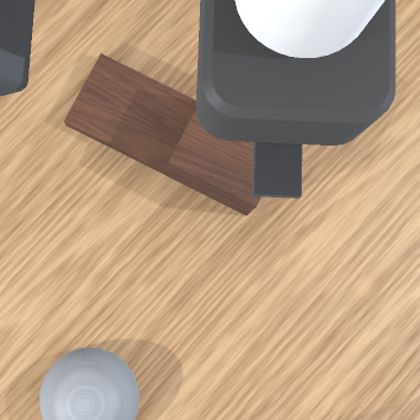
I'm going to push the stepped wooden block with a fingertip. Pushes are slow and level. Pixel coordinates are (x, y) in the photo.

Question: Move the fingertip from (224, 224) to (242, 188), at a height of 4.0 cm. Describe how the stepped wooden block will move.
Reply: It slides, and turns counterclockwise by about 15° (seen from above).
